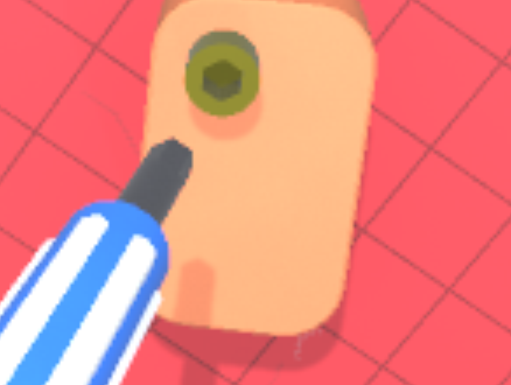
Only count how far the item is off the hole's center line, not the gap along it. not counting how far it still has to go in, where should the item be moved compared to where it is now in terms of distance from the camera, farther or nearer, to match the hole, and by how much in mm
nearer, 0.9 mm

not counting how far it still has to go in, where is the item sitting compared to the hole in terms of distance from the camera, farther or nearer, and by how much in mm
farther, 0.9 mm

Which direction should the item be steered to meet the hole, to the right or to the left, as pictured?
It should be steered to the right.

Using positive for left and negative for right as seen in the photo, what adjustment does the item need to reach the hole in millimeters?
-6.1 mm

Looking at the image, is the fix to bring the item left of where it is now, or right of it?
The fix is to bring it right.

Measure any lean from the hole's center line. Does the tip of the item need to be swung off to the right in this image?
No.
